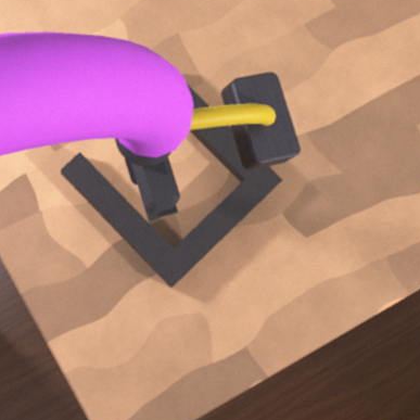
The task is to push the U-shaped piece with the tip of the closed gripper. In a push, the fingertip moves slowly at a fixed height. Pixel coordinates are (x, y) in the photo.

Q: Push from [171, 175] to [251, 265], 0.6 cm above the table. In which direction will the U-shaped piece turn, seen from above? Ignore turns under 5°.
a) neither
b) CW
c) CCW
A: a
